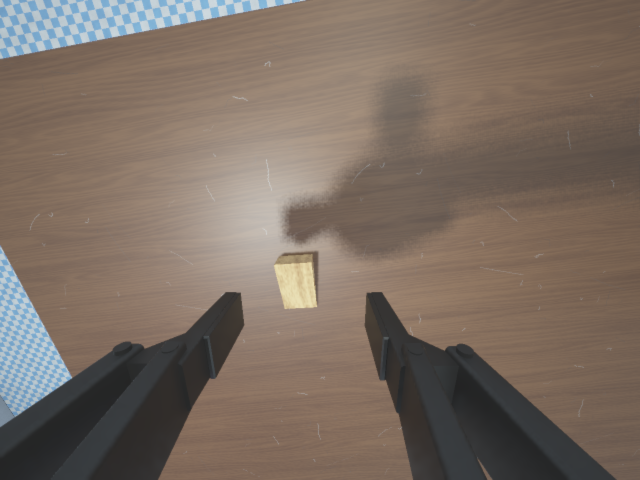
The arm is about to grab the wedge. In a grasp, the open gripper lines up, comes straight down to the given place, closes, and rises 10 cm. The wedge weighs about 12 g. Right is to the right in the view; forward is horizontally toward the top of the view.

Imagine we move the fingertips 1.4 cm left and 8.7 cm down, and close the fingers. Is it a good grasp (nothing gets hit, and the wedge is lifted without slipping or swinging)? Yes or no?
Yes

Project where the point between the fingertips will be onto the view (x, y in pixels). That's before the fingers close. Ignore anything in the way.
[296, 253]

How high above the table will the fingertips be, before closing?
0.7 cm

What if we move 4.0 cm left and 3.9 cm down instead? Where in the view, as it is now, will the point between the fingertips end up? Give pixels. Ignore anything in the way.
[249, 275]

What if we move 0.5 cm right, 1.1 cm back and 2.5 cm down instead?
[315, 301]

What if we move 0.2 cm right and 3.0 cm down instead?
[310, 282]

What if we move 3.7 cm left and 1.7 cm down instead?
[241, 291]

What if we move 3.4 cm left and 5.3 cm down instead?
[264, 267]

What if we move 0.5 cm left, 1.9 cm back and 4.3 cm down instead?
[302, 298]

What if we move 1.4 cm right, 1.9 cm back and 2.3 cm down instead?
[330, 314]

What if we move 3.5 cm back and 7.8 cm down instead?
[312, 294]
